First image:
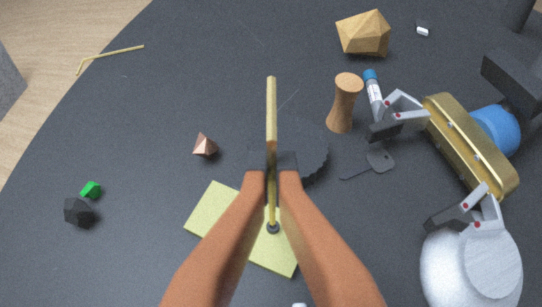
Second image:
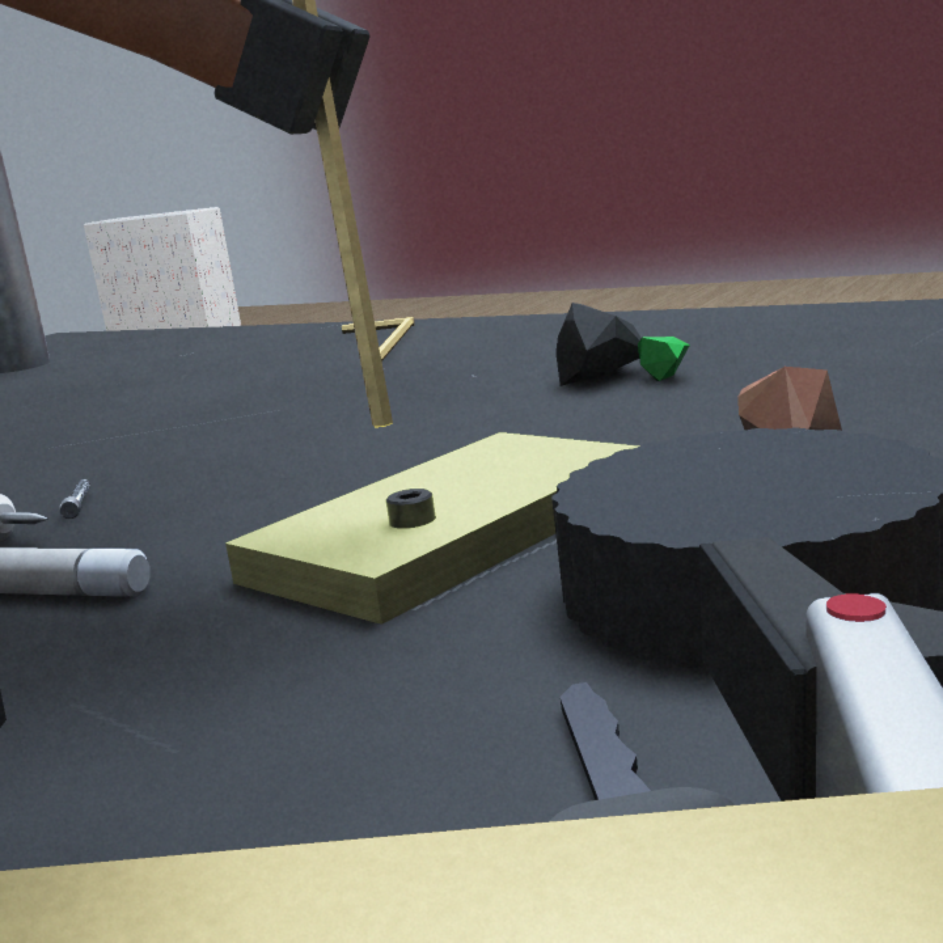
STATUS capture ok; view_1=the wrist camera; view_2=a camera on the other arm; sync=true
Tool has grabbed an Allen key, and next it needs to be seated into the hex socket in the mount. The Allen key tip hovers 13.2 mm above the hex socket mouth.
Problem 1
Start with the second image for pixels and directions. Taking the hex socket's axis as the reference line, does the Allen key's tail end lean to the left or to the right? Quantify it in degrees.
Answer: Left, 1.9 degrees
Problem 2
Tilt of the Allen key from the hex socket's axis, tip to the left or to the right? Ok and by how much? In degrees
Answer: Right, 1.9 degrees
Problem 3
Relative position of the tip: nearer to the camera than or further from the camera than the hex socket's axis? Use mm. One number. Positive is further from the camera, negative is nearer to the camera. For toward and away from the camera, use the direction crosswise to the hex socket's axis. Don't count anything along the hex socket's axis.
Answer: 1.6
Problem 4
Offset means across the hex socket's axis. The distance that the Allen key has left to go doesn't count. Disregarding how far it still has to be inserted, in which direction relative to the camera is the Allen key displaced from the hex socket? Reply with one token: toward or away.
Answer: away
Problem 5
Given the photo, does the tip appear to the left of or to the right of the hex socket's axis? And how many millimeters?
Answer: Left, 2.7 mm
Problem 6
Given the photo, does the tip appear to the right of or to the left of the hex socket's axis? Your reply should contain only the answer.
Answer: Left
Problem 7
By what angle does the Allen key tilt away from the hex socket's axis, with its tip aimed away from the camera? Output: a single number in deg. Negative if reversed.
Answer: -1.3
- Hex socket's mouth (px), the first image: [273, 225]
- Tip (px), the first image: [272, 222]
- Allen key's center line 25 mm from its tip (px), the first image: [272, 206]
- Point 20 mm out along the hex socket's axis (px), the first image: [273, 213]
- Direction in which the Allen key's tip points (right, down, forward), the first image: [0.01, 0.54, 0.84]
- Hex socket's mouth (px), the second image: [408, 495]
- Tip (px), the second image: [382, 425]
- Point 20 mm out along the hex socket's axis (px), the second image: [392, 387]
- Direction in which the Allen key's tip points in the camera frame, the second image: [0.16, 0.95, 0.25]
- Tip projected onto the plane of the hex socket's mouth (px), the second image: [393, 494]
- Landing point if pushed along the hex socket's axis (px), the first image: [272, 230]
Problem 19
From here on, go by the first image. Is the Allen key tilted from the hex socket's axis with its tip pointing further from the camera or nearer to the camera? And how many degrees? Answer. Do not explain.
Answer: Further, 2.3 degrees
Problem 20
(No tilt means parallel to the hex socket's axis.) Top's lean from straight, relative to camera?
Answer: 2.3° toward the camera.
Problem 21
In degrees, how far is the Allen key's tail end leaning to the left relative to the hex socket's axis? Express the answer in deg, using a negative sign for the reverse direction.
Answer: 0.4
